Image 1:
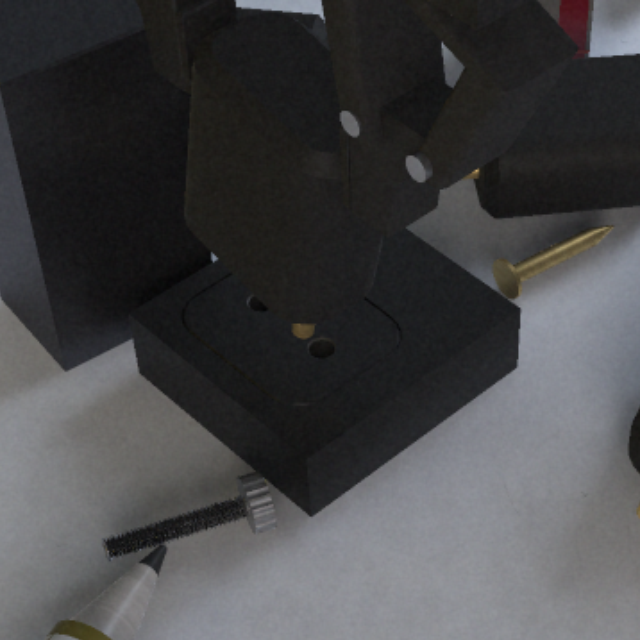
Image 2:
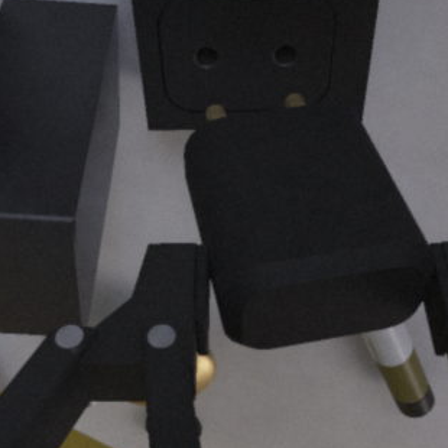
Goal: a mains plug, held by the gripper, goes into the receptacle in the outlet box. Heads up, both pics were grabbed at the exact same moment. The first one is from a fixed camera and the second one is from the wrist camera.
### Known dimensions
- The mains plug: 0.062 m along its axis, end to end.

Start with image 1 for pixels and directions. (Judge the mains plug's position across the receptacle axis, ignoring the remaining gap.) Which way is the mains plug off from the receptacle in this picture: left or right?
left
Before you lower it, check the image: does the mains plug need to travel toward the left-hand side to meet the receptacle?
No
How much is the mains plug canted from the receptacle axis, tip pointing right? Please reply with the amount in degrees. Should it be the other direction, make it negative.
-7.9
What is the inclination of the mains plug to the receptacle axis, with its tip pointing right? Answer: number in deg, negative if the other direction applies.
-7.9
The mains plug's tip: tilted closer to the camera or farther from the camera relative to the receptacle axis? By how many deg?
8.9 deg farther
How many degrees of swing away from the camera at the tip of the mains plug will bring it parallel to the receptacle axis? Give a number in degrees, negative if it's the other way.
-8.9
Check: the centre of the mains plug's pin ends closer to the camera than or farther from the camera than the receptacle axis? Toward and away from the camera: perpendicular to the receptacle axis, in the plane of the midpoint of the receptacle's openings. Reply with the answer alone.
Closer
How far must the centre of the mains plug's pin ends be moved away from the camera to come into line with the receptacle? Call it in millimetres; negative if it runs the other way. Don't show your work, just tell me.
5
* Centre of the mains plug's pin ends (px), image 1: (271, 300)
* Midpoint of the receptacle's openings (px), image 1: (291, 324)
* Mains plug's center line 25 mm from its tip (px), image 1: (282, 220)
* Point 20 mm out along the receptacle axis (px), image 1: (285, 253)
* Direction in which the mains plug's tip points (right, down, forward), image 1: [-0.19, 0.54, 0.82]
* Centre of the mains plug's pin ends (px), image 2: (253, 105)
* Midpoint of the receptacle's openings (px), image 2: (245, 56)
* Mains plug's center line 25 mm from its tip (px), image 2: (280, 174)
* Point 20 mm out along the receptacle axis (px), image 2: (247, 108)
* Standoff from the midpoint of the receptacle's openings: 12 mm
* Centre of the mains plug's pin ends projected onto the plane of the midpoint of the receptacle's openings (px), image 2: (252, 75)
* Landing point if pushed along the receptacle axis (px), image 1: (275, 341)
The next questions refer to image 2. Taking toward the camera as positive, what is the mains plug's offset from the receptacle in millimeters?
-6 mm
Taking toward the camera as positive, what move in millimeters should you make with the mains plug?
6 mm
